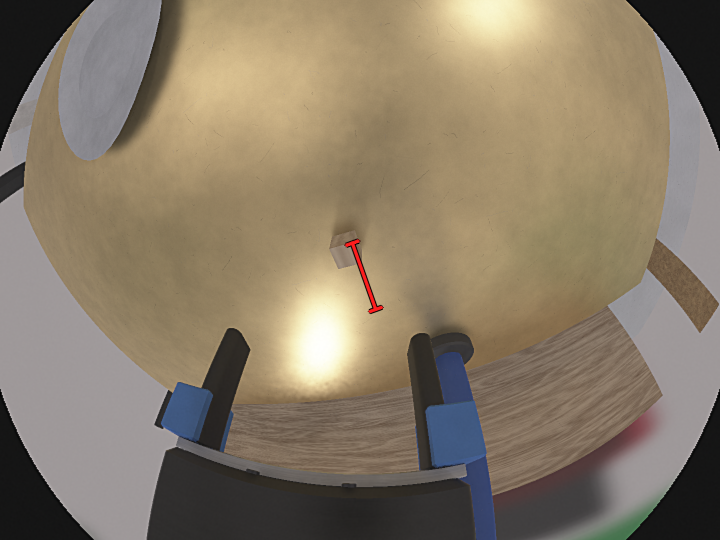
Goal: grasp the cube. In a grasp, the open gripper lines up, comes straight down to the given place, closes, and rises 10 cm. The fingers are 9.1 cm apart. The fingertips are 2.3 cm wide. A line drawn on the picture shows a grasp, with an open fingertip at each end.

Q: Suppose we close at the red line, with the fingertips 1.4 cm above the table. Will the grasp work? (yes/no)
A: no
